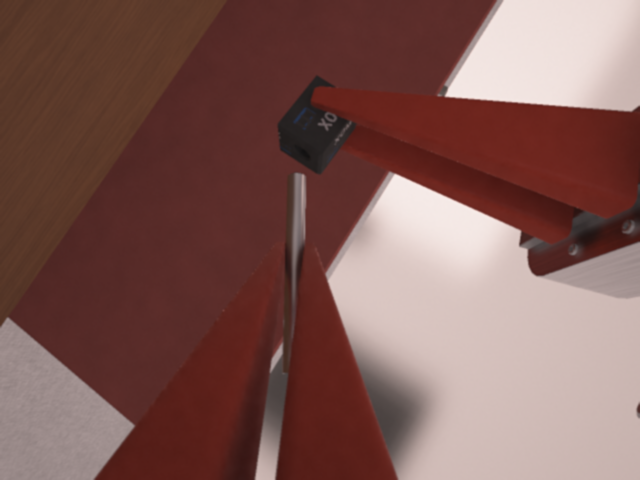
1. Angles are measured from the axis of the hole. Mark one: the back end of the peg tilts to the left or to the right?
right
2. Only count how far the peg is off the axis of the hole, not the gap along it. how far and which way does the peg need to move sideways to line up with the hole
4 mm left
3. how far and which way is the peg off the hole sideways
4 mm right
